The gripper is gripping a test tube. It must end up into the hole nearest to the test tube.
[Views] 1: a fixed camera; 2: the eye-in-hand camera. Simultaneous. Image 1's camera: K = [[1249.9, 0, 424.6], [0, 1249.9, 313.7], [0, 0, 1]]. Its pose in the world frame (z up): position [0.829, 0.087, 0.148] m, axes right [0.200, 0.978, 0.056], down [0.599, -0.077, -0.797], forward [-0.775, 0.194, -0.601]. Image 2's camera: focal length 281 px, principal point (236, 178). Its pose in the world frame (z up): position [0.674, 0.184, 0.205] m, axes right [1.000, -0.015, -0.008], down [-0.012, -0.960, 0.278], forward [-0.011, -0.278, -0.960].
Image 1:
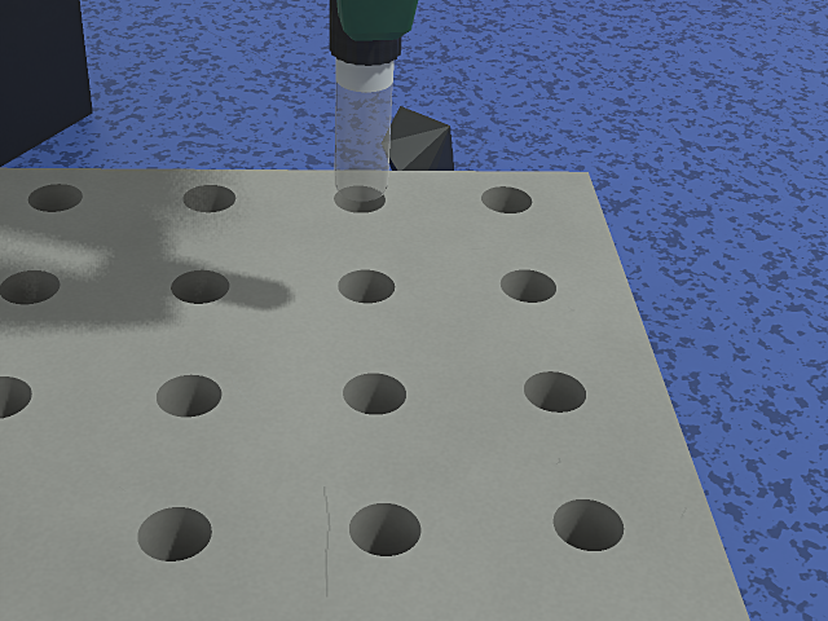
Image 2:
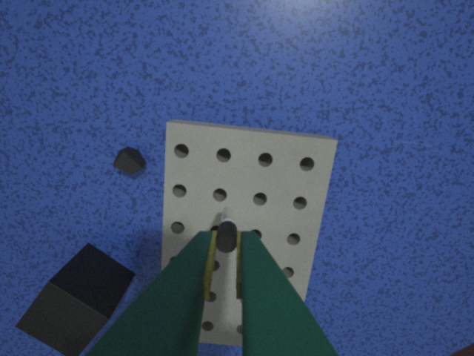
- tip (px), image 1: (361, 188)
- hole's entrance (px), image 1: (366, 286)
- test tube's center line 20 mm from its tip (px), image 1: (364, 68)
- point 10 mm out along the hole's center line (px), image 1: (368, 236)
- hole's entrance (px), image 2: (219, 195)
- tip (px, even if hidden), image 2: (229, 212)
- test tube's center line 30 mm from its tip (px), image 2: (226, 235)
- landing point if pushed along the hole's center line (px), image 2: (230, 198)
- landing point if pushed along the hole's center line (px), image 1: (357, 312)
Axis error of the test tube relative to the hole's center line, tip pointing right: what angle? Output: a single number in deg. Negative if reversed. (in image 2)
0
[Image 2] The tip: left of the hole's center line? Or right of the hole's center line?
right
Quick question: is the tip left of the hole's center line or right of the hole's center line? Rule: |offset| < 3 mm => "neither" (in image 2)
right
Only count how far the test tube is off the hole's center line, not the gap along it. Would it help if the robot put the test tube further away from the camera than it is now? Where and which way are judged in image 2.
No
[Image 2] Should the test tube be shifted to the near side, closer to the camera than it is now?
Yes
